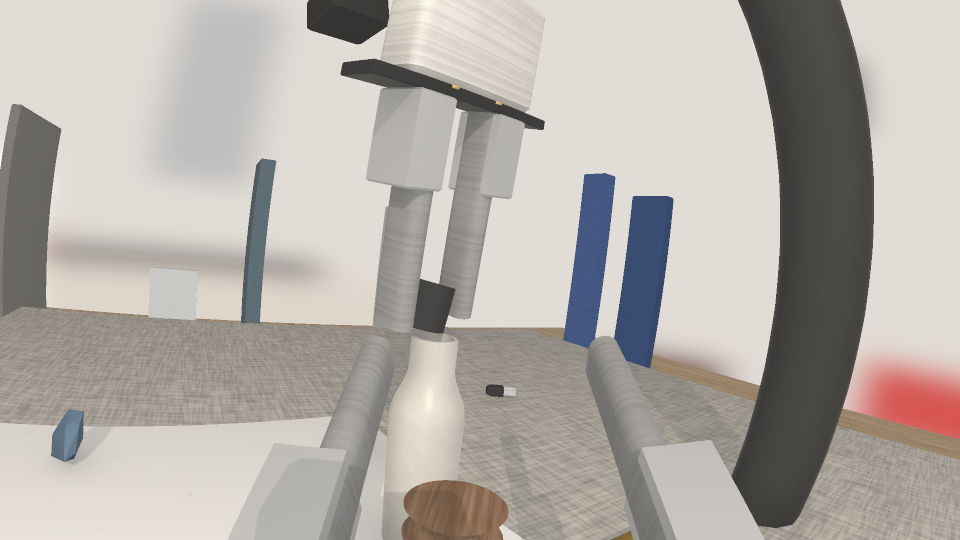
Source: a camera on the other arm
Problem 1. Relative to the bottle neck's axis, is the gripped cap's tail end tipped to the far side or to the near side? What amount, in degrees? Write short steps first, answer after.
If it were straight, the gripped cap would be seen about 79° from end-on
It's seen about 84° from end-on
Its tail end leans 84 - 79 = 5° to the far side, so its leading end points to the near side
=> far side, 5°
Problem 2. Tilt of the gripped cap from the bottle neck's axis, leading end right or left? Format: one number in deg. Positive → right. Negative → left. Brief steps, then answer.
Leading end at (416, 325)
20 mm back along its center line: (426, 289)
If it were straight, that would be at (420, 288)
The difference has a component of 6.0 px right
At about 1.89 px/mm, that's 6.0 / 1.89 = 3.2 mm
Its tail end leans asin(3.2 / 20) = 9° that way, so its leading end points left
=> -9
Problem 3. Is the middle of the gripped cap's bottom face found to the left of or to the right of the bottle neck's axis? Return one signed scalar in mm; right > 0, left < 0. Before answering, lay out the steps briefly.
Leading end at (416, 325), bottle neck at (435, 337)
Gap along the axis ≈ 5.0 mm
Pushed straight on, it lands at (415, 334)
Its miss has a component of 20.0 px left
Scale that way ≈ 1.87 px/mm
Offset = 20.0 / 1.87 = 10.7 mm
=> -10.7
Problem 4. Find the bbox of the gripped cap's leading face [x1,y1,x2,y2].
[389, 317, 443, 333]
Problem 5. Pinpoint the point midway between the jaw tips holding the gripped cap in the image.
(424, 318)
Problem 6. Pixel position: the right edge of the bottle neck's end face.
(457, 339)
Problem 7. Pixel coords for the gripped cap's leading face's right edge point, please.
(443, 333)
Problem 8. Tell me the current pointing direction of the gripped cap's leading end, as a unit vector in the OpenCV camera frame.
[-0.27, 0.96, -0.05]
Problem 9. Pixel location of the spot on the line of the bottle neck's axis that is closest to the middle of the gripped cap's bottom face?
(436, 328)
